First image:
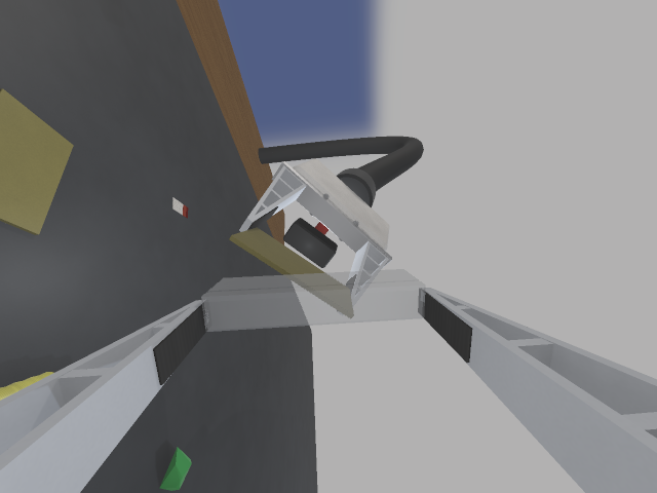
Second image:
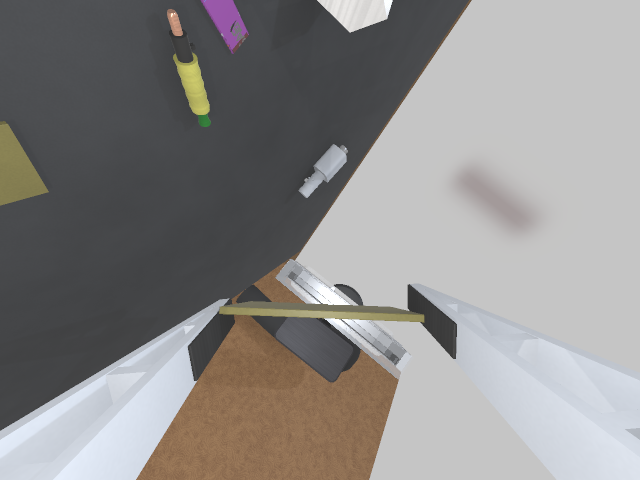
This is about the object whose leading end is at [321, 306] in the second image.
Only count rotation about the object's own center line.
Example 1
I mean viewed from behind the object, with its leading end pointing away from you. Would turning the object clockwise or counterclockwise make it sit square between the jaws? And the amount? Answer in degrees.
Counterclockwise, 7°
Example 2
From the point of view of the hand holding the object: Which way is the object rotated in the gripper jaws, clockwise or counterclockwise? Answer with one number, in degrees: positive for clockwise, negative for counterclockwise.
7
